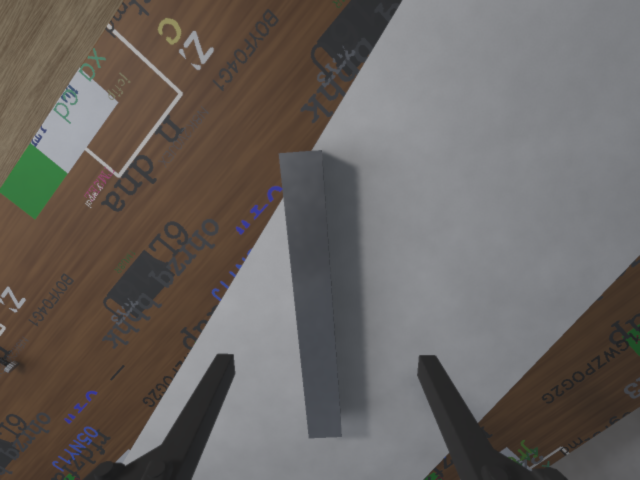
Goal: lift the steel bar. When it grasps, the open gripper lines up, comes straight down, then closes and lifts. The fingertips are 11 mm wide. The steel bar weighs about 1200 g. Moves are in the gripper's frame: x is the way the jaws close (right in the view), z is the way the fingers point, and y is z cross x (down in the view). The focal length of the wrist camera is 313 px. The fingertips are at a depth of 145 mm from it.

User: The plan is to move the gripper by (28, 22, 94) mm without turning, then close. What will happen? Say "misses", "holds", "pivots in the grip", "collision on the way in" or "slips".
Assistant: collision on the way in
